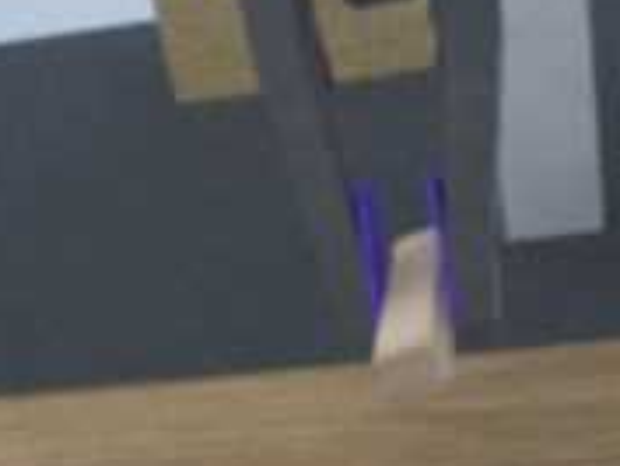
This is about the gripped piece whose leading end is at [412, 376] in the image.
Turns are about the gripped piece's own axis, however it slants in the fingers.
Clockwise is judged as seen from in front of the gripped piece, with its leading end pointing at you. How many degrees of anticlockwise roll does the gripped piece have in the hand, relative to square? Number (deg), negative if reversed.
+12
